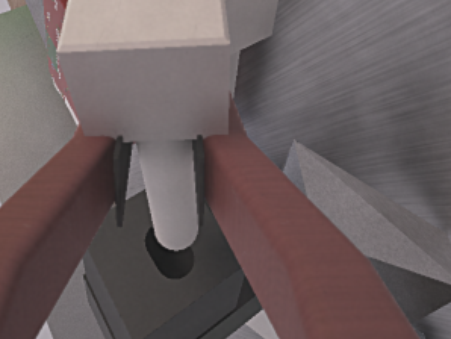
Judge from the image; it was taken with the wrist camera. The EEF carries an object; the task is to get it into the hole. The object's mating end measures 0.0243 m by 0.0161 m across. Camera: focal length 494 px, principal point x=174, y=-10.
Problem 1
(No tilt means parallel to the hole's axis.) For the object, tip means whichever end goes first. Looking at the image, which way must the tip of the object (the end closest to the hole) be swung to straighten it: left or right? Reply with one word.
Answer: left
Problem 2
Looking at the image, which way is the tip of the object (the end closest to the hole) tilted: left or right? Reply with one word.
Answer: right
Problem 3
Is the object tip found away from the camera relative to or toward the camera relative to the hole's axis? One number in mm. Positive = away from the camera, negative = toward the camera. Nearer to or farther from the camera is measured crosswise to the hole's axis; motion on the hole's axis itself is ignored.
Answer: -2
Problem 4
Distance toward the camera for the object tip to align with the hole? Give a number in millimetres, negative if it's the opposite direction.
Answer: -2
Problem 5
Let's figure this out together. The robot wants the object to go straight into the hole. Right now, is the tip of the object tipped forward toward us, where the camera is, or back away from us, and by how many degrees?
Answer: Back away from us, 3.4 degrees.
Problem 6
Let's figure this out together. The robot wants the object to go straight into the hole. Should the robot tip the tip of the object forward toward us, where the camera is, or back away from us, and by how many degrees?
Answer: Forward toward us, 3.4 degrees.
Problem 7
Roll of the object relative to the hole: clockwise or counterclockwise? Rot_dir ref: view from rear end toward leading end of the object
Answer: Clockwise
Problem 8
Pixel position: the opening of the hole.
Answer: x=169, y=249
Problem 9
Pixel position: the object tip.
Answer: x=176, y=217
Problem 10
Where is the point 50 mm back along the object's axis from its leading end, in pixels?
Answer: x=166, y=146
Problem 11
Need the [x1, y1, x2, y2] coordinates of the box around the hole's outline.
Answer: [144, 221, 194, 279]
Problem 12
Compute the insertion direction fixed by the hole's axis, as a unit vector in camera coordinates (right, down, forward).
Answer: [-0.03, 0.78, 0.62]
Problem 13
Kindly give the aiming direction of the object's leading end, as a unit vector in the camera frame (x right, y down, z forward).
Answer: [0.06, 0.74, 0.67]
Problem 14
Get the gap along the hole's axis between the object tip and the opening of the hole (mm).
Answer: 32 mm
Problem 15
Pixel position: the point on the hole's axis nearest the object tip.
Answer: x=171, y=211
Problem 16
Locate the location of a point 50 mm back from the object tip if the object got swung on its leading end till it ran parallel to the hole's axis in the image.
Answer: x=181, y=138
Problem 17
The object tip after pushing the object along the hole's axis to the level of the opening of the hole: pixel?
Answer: x=174, y=255
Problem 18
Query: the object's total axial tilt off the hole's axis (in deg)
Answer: 6.1 degrees
